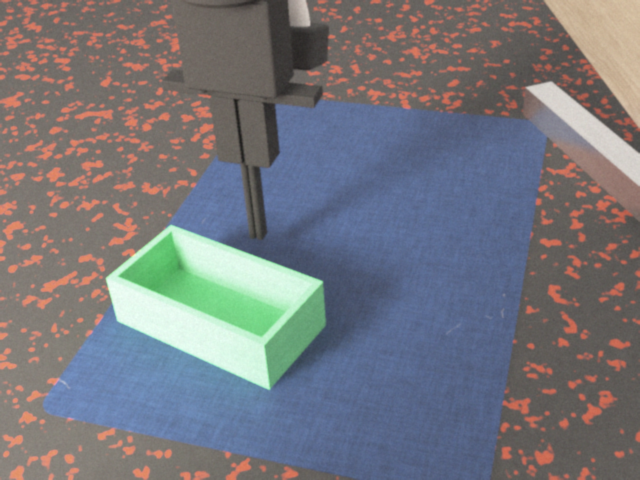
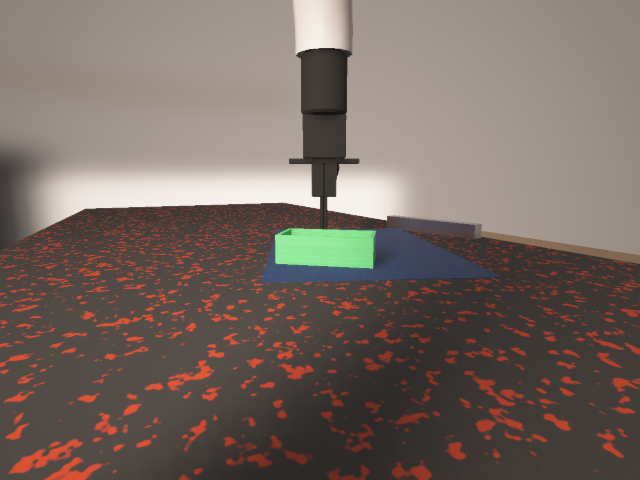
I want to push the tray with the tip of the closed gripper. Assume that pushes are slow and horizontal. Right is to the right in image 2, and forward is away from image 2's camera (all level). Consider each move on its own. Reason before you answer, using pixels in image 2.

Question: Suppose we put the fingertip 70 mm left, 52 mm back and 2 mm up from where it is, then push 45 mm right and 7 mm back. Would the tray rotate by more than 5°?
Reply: Center of mass: (327, 249)
Path: (263, 244) to (301, 246)
The line of the push goes through the center of mass.
That leaves almost no lever to turn it.
Answer: No

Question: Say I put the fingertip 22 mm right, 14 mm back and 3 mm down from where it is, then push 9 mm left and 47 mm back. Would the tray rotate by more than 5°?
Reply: Center of mass: (327, 249)
Path: (341, 243) to (335, 251)
Looking along the push, its line passes 9 mm left of the center of mass.
Pushing on the left turns it clockwise.
Answer: Yes

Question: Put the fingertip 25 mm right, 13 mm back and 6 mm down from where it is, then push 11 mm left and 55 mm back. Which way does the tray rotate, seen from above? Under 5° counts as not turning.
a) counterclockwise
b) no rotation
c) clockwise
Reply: Center of mass: (327, 249)
Path: (343, 245) to (336, 254)
Looking along the push, its line passes 11 mm left of the center of mass.
Pushing on the left turns it clockwise.
Answer: c
